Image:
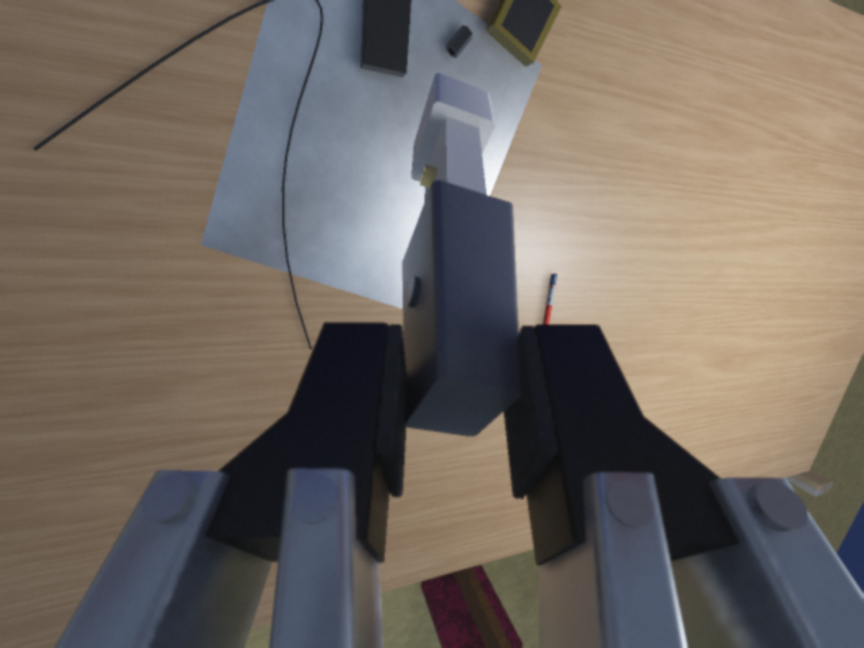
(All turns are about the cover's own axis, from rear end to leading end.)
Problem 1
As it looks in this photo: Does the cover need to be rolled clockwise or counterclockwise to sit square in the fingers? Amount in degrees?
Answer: counterclockwise, 18.5 degrees

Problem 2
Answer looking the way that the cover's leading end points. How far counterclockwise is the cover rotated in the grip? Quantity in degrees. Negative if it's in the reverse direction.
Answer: -18.5
